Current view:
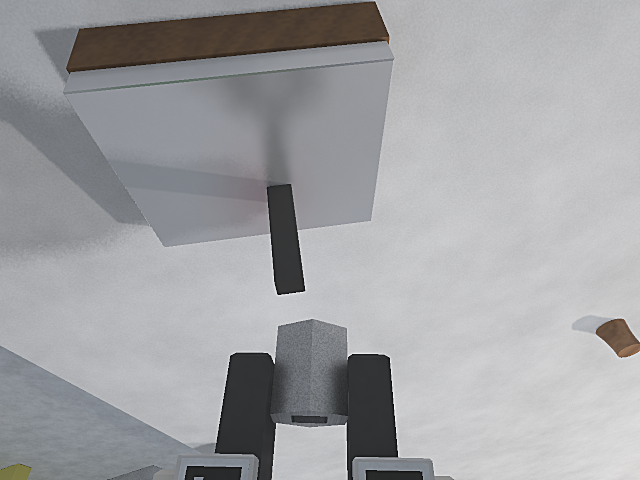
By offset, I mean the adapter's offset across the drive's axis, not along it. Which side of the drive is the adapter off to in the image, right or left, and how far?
Right, 5 mm
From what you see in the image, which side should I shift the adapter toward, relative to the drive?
The left
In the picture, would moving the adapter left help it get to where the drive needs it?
Yes
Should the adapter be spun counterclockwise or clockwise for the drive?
Counterclockwise
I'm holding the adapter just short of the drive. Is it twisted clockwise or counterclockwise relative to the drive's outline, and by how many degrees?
Clockwise, 3 degrees.
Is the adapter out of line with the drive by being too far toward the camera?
No
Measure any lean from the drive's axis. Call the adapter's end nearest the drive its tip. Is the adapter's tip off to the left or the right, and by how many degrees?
The right, 9°
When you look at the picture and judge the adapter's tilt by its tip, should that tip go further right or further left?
The tip should go further left.
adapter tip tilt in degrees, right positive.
9
